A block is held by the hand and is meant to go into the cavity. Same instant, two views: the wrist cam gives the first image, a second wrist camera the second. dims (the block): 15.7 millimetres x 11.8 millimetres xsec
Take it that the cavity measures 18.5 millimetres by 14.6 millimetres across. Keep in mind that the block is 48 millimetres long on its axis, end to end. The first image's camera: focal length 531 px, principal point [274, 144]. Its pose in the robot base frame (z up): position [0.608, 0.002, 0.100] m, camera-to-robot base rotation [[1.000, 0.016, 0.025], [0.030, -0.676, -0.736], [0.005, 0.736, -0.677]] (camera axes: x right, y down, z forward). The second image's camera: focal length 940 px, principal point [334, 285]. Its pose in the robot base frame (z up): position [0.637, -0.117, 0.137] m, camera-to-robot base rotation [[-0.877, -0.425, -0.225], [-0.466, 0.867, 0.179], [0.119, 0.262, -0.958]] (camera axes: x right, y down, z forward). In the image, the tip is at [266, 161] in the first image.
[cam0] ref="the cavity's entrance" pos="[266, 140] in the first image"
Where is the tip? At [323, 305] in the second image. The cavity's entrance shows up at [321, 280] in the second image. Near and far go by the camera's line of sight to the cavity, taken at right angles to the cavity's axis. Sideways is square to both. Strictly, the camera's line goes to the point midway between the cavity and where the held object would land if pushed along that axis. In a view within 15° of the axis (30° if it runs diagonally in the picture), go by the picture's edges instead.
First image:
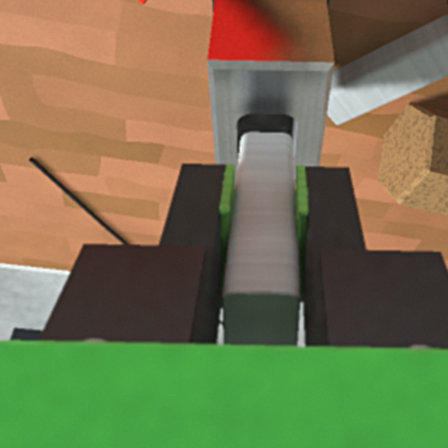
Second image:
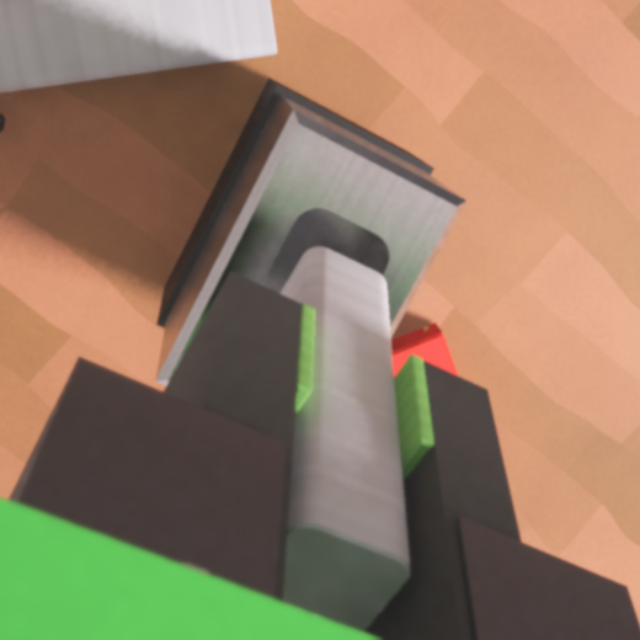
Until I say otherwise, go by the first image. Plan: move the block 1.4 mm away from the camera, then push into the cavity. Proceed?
No. Tilt the block's back end 17° away from the camera, pivoting on its tip. Then make that move, and push it straight in.
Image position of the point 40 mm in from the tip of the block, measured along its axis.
[262, 289]
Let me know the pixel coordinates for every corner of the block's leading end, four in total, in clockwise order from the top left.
[240, 131], [293, 132], [290, 189], [241, 188]
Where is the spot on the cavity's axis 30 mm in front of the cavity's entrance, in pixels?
[265, 246]
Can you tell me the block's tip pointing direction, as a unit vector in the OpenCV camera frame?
[0.01, -0.51, 0.86]
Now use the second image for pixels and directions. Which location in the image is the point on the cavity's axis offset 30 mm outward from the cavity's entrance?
[351, 352]
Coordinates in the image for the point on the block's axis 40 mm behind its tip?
[317, 529]
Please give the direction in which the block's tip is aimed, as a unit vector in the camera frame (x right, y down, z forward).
[0.01, -0.51, 0.86]
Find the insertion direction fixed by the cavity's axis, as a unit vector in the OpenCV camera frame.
[-0.12, -0.26, 0.96]
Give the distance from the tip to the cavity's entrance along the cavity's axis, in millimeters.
7.9 mm
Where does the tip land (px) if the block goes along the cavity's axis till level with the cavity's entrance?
[317, 289]
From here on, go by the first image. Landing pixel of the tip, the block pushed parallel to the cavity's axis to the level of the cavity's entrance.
[266, 137]
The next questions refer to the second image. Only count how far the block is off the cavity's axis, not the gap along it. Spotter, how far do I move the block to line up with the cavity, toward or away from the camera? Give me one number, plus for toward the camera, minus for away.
+0.9 mm
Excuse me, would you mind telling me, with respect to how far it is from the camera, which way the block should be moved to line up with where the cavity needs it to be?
Nearer the camera
